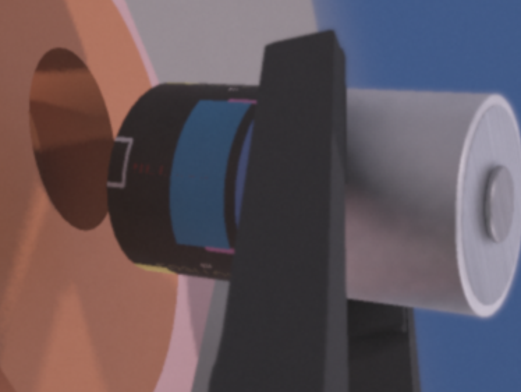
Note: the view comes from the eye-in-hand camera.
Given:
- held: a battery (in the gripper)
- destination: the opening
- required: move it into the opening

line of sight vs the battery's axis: 54.5 deg
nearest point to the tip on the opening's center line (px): (157, 119)
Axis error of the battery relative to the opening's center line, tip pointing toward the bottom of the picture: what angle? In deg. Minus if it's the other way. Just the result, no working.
-13.1
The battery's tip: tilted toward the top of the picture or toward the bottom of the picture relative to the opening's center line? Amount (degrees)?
up, 13.1 deg
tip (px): (165, 174)
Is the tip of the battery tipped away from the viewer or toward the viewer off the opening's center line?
away
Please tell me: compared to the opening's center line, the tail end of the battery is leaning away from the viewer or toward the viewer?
toward
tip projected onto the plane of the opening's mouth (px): (82, 192)
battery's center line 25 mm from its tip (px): (287, 185)
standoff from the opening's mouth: 16.0 mm
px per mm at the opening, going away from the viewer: 2.4
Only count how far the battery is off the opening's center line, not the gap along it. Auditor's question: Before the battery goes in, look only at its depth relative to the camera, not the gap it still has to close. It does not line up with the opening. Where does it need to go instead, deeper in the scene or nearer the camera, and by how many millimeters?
Deeper in the scene, 1.2 mm
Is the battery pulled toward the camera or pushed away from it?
pulled
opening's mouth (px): (75, 137)
